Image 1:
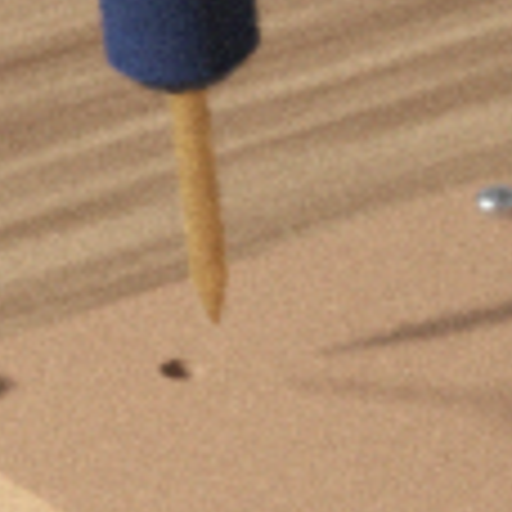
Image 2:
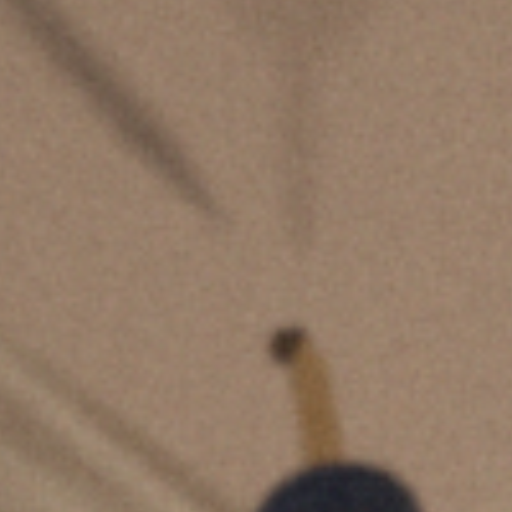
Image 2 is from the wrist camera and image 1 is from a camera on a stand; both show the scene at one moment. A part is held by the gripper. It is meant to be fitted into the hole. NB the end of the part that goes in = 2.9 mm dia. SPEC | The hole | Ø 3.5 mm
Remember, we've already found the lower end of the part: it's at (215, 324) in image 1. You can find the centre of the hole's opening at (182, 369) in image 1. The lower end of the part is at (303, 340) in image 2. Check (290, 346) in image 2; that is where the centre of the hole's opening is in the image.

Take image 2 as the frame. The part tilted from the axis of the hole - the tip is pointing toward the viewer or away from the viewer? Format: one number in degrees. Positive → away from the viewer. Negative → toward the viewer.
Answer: -4
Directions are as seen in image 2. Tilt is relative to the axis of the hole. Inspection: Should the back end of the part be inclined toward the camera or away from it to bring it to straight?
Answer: The back end should be inclined 4° toward the camera.
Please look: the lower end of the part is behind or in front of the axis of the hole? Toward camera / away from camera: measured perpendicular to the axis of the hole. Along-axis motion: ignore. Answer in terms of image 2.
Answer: In front
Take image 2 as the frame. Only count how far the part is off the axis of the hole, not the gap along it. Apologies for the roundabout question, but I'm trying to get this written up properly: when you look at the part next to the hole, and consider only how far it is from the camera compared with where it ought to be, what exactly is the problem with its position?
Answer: It's too close to the camera
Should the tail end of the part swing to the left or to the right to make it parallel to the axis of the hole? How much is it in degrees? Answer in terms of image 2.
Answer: Left, 6°
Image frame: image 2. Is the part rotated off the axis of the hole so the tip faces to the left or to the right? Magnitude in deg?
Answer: Left, 6°
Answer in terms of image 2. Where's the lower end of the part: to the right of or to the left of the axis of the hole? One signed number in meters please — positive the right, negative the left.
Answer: 0.0010
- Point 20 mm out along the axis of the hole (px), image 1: (177, 133)
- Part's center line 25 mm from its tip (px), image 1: (181, 36)
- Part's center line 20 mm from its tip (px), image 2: (331, 496)
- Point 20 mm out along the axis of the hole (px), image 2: (286, 482)
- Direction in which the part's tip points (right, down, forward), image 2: [-0.13, -0.49, 0.86]
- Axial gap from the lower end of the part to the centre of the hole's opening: 0.0046 m
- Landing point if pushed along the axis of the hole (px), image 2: (304, 312)
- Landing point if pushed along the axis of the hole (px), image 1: (216, 378)
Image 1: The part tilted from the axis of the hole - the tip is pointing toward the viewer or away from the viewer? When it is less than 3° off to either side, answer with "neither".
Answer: Away
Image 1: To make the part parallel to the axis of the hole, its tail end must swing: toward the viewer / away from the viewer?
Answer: Away
